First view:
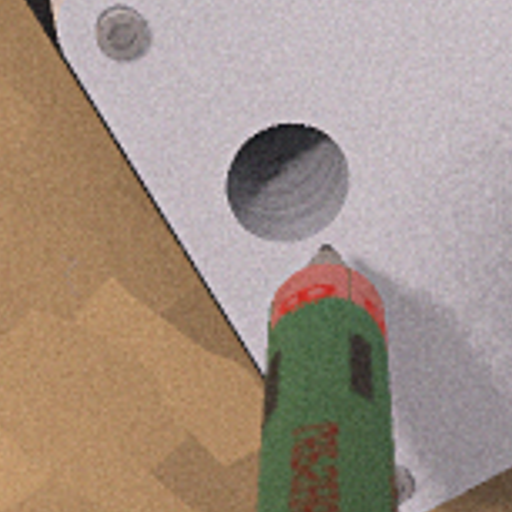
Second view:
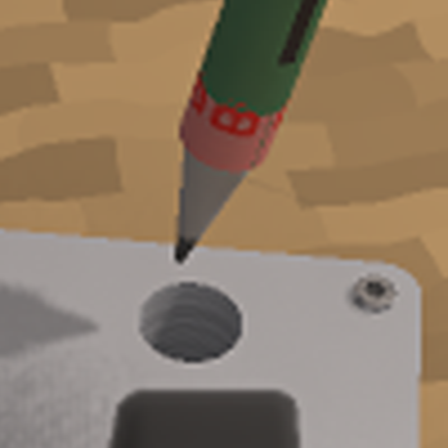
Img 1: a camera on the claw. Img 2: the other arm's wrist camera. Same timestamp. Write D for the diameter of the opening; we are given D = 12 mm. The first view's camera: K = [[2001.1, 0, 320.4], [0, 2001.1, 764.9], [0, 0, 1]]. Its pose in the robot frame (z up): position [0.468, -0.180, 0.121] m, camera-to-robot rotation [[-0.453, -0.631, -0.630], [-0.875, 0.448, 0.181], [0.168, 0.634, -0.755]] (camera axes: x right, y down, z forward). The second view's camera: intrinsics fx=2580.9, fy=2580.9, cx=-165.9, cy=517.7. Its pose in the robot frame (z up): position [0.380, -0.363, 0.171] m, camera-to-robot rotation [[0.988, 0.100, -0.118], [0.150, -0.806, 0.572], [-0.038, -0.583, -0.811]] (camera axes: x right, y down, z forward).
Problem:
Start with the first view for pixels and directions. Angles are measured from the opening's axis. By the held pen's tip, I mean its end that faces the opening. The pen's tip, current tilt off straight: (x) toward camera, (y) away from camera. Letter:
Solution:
y
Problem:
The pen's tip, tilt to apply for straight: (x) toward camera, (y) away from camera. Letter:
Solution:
x
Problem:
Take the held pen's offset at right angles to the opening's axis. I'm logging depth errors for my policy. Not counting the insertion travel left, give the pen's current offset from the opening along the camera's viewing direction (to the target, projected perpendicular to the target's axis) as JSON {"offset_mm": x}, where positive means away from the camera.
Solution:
{"offset_mm": 1.9}
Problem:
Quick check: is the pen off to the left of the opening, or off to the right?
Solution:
It's off to the right.
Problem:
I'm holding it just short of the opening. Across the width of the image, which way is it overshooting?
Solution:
To the right.
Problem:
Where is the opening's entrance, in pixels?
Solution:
(288, 184)
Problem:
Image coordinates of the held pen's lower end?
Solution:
(326, 249)
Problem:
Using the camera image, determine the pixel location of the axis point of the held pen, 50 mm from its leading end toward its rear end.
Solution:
(327, 480)
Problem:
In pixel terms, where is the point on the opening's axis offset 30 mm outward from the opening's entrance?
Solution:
(343, 331)
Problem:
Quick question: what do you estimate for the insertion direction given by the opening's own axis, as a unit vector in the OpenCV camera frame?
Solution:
[-0.17, -0.63, 0.76]
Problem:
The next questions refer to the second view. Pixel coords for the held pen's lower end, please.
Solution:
(179, 260)
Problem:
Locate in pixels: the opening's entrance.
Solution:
(190, 322)
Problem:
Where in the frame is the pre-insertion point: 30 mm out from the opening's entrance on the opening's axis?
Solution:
(211, 139)
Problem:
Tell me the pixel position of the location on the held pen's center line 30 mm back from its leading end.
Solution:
(255, 55)
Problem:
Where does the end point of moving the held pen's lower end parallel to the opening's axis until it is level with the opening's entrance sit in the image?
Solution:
(172, 326)
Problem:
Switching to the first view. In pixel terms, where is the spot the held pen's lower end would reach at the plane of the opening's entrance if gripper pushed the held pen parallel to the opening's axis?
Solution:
(306, 196)
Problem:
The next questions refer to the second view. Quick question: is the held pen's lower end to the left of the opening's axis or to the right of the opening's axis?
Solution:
Left
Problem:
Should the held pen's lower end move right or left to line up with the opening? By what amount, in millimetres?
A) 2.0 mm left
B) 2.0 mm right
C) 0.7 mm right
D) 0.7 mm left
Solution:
B
